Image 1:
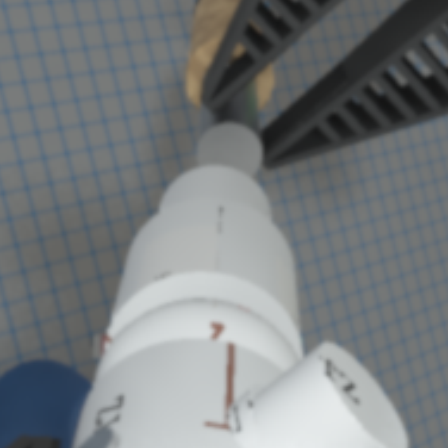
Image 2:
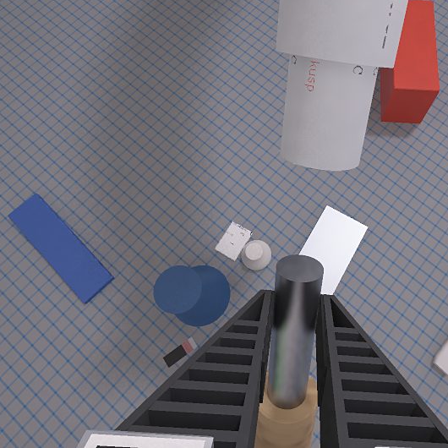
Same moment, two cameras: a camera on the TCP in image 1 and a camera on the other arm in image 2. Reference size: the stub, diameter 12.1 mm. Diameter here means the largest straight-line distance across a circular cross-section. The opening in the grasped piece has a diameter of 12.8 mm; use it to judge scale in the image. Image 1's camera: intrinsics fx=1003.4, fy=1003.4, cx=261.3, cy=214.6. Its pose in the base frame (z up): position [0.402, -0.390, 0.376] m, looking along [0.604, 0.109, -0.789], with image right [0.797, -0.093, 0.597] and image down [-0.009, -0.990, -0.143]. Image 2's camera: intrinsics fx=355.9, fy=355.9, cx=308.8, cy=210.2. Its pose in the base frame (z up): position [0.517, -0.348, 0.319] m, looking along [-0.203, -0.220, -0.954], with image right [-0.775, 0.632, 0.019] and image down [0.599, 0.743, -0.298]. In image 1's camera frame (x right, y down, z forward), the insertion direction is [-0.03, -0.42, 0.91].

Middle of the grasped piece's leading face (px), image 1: (215, 217)
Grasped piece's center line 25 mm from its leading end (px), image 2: (338, 33)
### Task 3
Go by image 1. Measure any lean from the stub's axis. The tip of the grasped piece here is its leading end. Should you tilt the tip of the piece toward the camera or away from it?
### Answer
toward
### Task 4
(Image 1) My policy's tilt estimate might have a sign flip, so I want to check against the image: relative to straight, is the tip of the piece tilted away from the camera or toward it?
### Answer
The tip is tilted away from the camera.
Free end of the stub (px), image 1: (229, 154)
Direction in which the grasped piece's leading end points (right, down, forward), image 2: [-0.13, 0.89, 0.43]
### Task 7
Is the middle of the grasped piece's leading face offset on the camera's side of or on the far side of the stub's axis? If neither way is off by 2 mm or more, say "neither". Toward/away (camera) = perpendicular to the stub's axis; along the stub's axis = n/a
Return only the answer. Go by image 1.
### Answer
neither
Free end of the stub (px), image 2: (300, 267)
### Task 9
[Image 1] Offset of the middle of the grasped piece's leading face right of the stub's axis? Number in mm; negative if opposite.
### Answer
-2.2
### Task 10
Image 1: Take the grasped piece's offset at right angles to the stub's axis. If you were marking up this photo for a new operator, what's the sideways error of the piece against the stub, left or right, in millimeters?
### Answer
Left, 2.2 mm
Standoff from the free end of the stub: 28.5 mm
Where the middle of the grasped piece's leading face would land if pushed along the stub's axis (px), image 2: (307, 265)
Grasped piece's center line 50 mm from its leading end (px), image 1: (201, 394)
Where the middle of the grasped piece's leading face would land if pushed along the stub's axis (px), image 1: (217, 152)
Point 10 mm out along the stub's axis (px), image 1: (229, 174)
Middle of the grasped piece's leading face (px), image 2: (319, 158)
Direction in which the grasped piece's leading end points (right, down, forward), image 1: [-0.01, -0.39, 0.92]
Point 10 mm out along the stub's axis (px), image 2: (303, 233)
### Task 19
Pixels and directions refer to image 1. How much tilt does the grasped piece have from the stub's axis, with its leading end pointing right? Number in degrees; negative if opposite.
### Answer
+1
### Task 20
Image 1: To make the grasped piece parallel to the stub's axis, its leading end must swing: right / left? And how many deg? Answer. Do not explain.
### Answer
Left, 1°
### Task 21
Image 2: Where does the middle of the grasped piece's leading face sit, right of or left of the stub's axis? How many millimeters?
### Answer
Right, 1.7 mm
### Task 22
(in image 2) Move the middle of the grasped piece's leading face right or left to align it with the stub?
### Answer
Left
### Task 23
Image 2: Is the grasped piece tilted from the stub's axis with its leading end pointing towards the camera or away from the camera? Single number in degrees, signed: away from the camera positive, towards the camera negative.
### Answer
0
